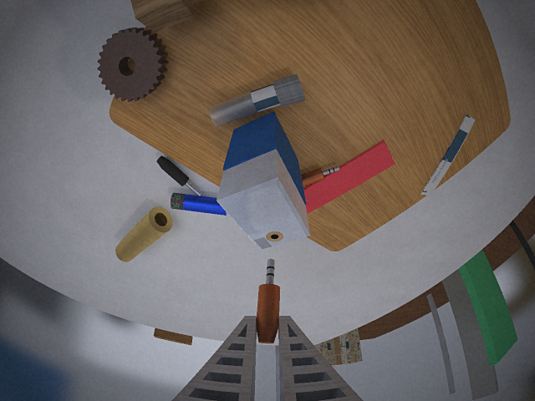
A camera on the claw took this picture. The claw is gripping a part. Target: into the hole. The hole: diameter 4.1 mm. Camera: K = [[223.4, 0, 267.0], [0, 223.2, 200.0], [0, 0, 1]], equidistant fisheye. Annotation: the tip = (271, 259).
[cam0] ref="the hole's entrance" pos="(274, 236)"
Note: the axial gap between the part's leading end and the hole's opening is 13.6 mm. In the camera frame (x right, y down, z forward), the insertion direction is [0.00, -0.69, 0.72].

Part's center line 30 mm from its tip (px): (267, 322)
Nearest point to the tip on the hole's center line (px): (275, 259)
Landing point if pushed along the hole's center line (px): (270, 236)
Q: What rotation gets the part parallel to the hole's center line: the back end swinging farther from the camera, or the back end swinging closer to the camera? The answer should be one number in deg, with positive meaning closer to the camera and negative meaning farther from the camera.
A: 3
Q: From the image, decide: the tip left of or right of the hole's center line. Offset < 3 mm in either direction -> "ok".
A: ok
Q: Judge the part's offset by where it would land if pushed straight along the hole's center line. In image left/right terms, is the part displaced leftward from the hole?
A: Yes
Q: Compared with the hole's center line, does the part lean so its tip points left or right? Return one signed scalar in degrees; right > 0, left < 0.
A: 3
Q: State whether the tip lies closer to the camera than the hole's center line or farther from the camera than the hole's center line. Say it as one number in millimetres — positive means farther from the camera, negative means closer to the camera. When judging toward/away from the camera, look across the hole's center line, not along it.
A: 0
